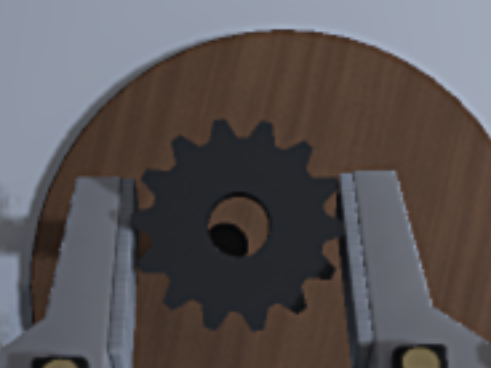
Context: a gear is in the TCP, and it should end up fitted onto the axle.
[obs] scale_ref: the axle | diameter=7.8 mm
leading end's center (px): (238, 227)
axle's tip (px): (224, 246)
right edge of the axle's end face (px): (248, 246)
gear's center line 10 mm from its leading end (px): (238, 224)
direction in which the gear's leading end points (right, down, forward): [-0.06, 0.08, 1.00]
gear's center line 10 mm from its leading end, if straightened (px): (238, 224)
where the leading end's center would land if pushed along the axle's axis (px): (238, 230)
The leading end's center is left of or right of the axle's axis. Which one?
right
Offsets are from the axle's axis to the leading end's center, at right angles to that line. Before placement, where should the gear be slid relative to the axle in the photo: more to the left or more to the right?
It should be slid more to the left.
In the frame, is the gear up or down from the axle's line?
It's up from the line in the frame.
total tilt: 0°
